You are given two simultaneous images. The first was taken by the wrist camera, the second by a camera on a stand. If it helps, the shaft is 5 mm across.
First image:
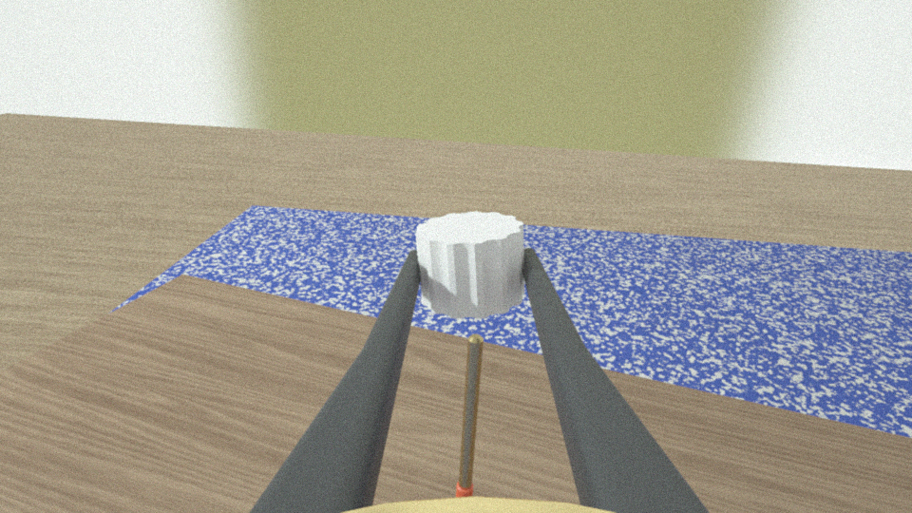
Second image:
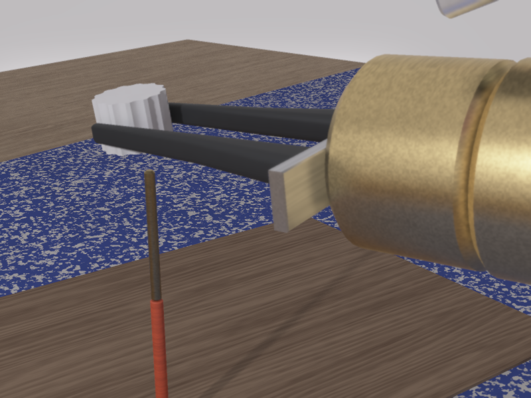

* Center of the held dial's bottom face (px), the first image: [473, 295]
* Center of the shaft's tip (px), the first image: [476, 336]
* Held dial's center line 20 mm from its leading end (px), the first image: [469, 236]
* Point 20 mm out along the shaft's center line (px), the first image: [480, 281]
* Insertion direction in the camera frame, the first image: [-0.05, 0.91, 0.42]
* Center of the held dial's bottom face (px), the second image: [138, 143]
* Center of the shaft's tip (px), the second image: [149, 170]
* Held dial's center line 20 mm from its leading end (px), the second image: [130, 100]
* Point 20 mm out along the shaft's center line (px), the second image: [146, 127]
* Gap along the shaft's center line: 12.6 mm
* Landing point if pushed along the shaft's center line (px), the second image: [140, 169]
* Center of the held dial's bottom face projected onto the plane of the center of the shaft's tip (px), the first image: [470, 329]
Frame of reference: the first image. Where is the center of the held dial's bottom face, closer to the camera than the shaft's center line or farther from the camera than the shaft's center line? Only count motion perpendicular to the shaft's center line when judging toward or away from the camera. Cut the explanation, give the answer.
Farther
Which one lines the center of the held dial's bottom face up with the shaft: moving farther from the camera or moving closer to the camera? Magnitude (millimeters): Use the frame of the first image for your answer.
Closer, 4.0 mm
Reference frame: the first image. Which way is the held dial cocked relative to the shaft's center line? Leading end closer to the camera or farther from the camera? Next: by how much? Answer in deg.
Closer, 4°
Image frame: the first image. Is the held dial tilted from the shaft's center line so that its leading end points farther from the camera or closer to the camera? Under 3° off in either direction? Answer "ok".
Closer
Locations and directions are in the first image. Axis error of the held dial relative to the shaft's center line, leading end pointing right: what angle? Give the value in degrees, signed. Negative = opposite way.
7
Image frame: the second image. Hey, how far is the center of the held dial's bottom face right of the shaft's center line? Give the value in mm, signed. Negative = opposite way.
-4.1
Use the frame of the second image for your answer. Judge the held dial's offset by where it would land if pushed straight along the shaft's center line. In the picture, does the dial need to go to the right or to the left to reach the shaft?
It needs to go to the right.
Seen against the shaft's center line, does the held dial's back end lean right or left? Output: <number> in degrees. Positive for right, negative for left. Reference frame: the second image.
-7
